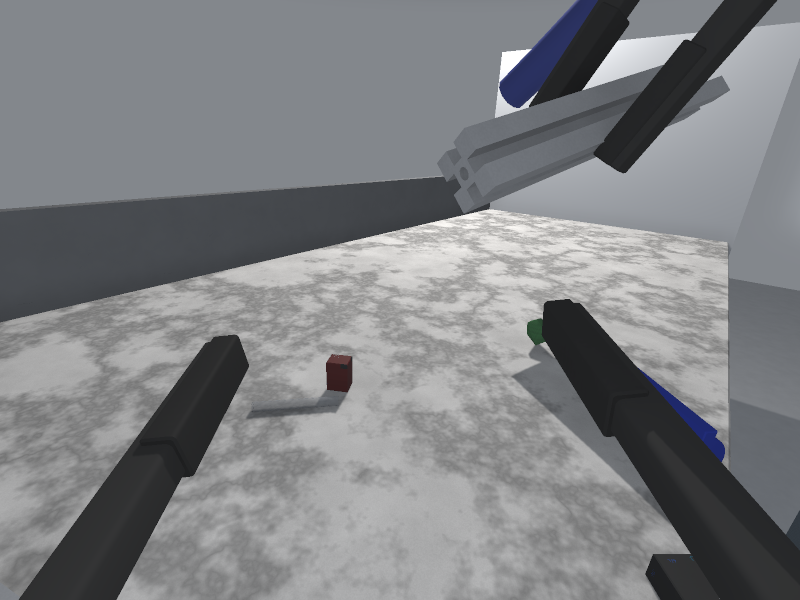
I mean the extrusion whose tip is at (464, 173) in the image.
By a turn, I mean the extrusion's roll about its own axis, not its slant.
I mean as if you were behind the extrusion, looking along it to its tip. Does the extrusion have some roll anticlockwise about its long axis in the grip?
yes
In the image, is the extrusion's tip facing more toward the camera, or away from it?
toward
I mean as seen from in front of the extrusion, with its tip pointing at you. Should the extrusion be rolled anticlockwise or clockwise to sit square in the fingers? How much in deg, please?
anticlockwise, 27.6°
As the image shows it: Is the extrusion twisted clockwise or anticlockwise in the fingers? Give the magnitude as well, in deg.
clockwise, 27.6°
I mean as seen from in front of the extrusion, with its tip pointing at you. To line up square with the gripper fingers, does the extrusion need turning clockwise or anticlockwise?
anticlockwise
